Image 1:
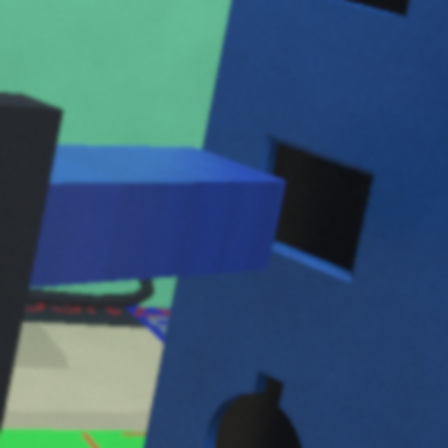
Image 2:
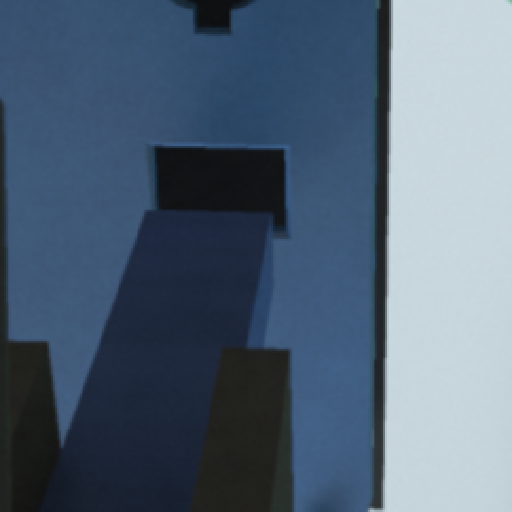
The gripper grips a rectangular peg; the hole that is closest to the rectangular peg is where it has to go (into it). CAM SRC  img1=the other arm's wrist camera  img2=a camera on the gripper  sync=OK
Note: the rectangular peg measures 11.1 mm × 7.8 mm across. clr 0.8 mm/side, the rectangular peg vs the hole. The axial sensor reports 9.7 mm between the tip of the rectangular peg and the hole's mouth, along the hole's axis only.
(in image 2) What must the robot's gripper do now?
It's lined up and straight, so guide it straight in.
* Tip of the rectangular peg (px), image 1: [230, 207]
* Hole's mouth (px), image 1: [307, 206]
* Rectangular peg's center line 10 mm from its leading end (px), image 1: [145, 209]
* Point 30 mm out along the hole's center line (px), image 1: [46, 213]
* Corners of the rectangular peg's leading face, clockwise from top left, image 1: [194, 146], [285, 181], [267, 269], [177, 231]
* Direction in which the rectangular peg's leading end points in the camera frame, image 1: [0.63, -0.02, 0.78]
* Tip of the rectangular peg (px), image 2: [210, 249]
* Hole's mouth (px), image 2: [220, 191]
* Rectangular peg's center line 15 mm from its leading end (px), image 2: [182, 358]
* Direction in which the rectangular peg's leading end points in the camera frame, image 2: [0.05, -0.39, 0.92]
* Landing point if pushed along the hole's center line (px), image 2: [224, 191]
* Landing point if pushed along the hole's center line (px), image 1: [303, 205]
